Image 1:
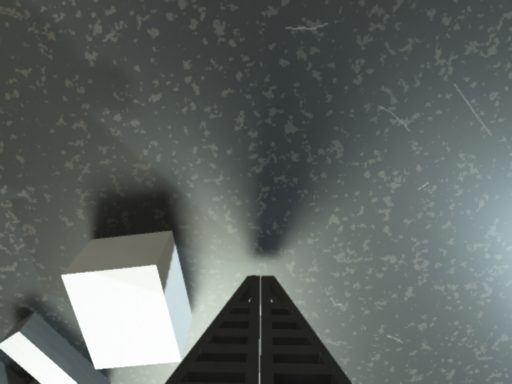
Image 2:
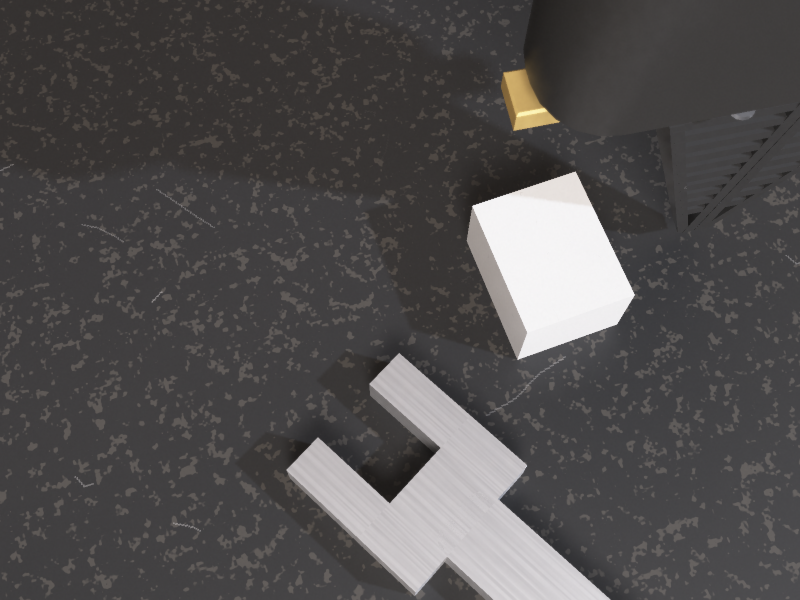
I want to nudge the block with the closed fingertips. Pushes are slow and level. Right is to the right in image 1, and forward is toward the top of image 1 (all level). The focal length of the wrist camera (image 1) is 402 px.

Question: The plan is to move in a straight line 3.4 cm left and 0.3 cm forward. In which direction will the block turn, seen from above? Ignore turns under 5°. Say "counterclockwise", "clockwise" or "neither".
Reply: counterclockwise

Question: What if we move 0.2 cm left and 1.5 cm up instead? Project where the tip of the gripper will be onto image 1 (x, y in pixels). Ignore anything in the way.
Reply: [252, 310]
